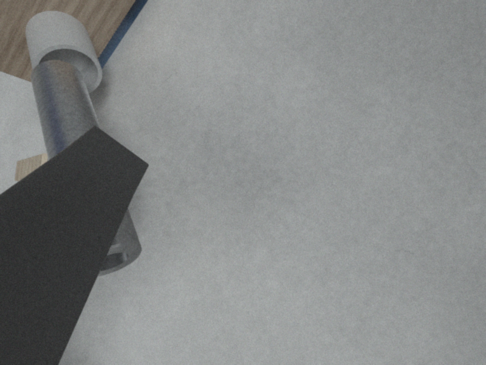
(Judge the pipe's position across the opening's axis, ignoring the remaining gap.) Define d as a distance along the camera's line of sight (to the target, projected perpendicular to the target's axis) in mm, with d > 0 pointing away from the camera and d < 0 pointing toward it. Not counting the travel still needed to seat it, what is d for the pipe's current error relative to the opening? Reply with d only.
-5
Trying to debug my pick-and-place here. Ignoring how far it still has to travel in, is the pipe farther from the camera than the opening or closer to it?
Closer
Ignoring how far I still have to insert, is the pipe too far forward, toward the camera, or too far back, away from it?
It's too far forward.
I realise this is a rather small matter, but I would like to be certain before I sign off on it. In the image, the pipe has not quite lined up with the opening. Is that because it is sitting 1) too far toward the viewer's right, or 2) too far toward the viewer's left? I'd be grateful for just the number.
2
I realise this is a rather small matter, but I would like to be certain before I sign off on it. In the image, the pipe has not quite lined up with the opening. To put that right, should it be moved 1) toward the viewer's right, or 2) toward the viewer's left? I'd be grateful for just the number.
1
